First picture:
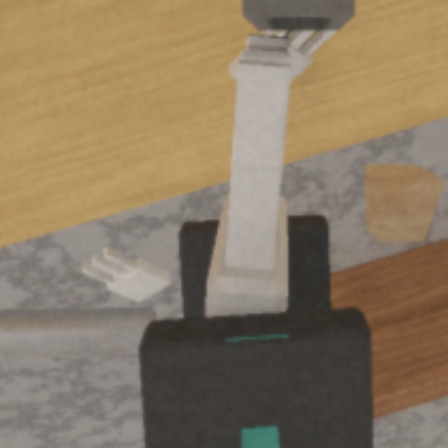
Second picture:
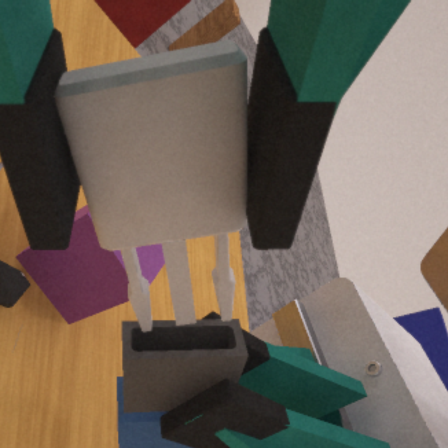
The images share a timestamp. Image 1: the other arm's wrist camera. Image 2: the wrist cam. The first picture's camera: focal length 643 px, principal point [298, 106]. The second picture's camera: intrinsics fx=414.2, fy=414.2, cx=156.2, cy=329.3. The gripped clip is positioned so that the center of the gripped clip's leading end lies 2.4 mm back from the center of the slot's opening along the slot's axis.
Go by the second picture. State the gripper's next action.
Swing the gripped clip's rear end 12° right and 2° toward the camera, pivoting on its leading end. Roll it 2° counterclockwise, as seen from its rear end. Move the gripped clip 3 mm toward the camera. Then slide it straight in.
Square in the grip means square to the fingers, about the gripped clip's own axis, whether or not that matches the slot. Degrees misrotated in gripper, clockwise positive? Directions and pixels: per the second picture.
-2°
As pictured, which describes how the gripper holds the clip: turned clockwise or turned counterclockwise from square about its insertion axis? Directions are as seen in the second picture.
It's held turned counterclockwise from square.
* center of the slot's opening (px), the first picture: [298, 25]
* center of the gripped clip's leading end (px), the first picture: [266, 48]
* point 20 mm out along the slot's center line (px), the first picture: [298, 219]
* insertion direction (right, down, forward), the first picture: [0.00, -1.00, -0.06]
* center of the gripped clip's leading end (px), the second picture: [185, 317]
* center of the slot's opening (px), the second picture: [183, 338]
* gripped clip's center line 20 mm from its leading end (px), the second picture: [172, 230]
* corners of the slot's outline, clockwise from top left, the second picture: [130, 327], [232, 325], [237, 348], [131, 351]
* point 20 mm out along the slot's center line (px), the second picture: [195, 260]
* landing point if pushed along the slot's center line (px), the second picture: [184, 325]
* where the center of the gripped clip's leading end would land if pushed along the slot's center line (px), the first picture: [266, 24]
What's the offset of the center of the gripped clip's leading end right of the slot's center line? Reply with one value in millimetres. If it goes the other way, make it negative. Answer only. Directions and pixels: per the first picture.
-3
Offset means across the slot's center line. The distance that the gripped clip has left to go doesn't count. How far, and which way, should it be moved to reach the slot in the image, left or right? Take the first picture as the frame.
3 mm right
